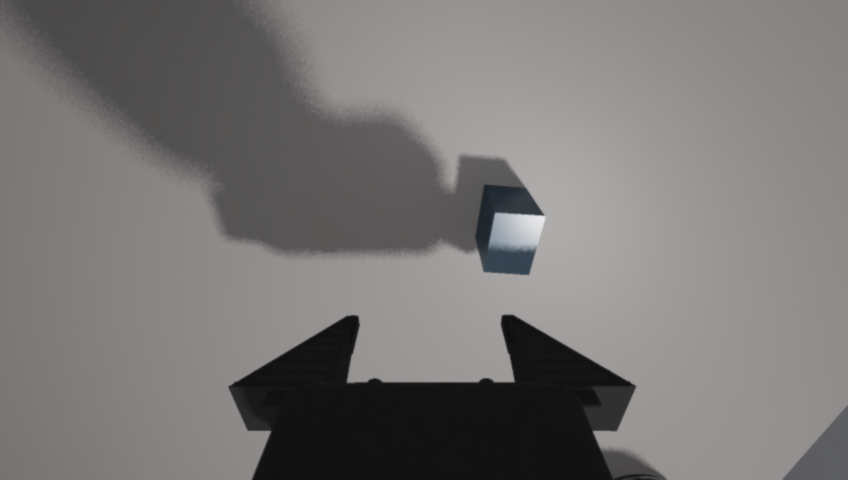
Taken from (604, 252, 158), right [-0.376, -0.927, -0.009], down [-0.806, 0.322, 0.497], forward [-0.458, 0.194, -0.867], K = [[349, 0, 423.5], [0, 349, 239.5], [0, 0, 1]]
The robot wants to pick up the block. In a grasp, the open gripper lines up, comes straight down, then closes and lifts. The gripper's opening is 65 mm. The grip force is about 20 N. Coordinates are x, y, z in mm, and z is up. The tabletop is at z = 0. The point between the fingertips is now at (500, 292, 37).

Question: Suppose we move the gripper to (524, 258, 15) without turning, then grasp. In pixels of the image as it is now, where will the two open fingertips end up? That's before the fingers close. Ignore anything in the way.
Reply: (409, 230) and (550, 229)

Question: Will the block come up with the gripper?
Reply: Yes

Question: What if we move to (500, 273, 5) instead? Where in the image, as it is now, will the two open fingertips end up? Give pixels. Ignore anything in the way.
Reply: (401, 267) and (525, 266)

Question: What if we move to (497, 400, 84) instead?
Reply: (108, 477) and (266, 477)
